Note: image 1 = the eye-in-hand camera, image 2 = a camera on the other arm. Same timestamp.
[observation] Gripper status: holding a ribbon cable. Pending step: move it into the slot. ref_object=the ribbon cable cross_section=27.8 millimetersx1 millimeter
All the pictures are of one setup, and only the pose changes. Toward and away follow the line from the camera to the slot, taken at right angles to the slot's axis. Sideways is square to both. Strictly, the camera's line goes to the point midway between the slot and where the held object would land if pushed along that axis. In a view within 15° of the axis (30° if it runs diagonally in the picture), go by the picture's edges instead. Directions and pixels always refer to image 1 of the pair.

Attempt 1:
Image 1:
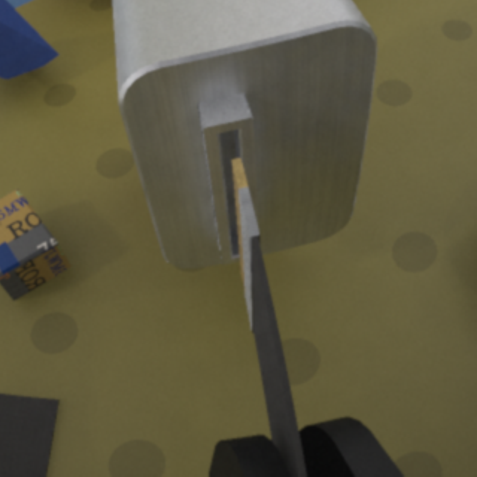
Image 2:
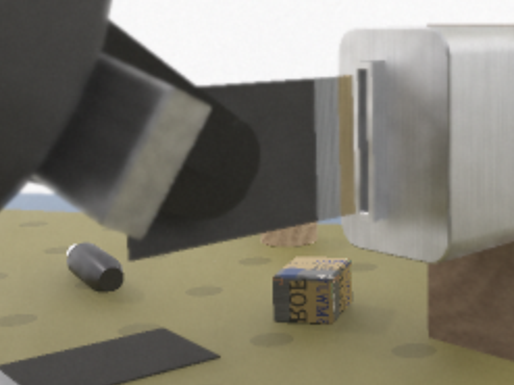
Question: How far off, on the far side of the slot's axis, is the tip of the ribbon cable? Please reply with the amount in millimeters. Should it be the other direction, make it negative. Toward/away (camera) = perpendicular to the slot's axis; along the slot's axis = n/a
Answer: +0.3

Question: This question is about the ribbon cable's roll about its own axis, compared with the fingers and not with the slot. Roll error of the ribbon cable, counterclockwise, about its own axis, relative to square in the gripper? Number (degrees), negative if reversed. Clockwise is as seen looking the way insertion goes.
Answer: +14

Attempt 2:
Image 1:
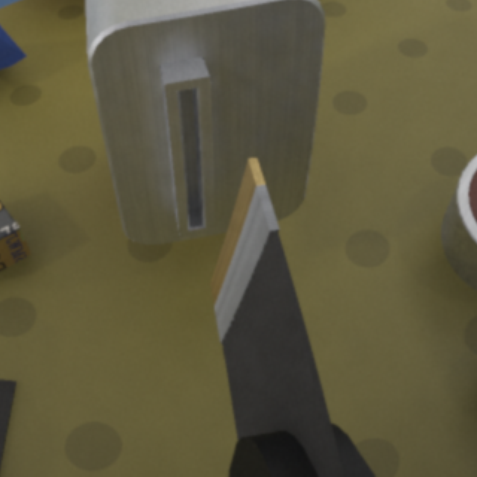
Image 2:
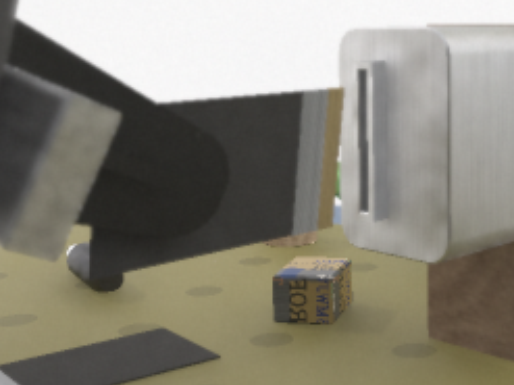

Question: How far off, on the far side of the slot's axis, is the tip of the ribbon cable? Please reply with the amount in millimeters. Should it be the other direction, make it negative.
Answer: +2.3

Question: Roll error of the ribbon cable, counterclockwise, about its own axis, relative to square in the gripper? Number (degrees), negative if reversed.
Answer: 0

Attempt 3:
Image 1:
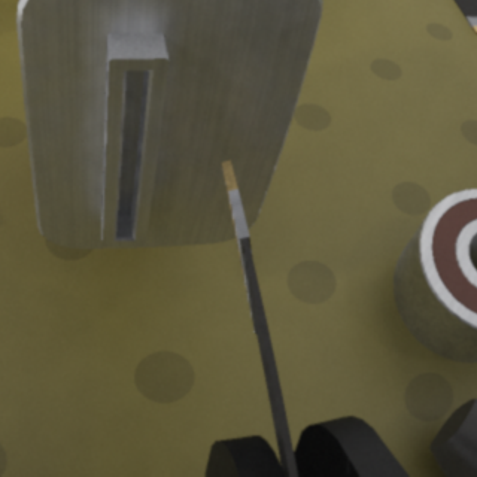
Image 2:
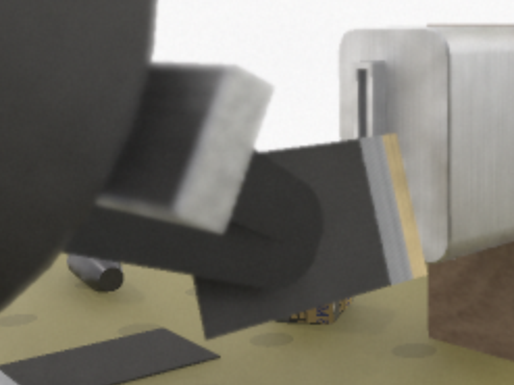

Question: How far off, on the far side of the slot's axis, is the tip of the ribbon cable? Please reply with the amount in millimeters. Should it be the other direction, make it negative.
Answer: +13.6

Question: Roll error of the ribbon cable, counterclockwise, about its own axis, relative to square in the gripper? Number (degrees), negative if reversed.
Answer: +16

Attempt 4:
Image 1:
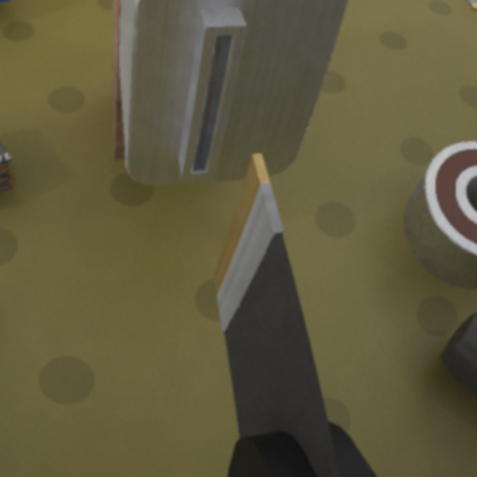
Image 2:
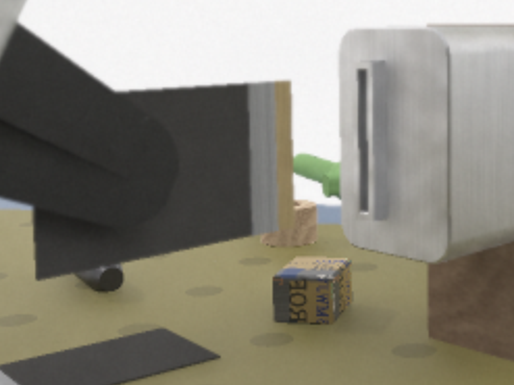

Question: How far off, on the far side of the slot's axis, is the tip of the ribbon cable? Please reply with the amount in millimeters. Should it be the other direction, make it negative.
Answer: +0.4

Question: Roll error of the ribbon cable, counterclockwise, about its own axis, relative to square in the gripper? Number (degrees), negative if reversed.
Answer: +1

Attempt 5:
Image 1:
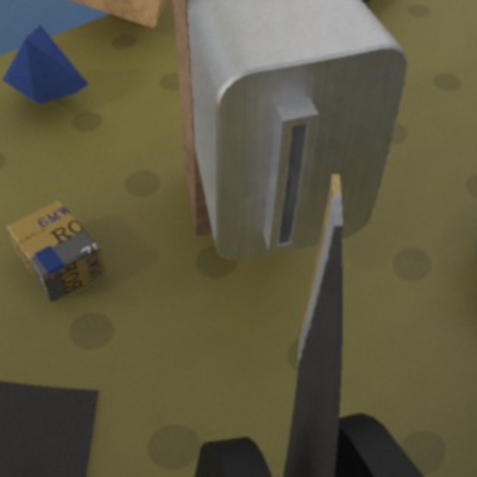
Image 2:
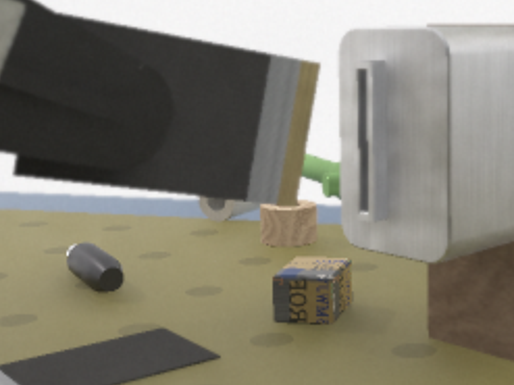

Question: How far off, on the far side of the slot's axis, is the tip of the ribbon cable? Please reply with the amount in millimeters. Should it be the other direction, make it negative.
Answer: -2.6

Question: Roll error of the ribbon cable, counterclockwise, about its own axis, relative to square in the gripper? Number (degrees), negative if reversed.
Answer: +4
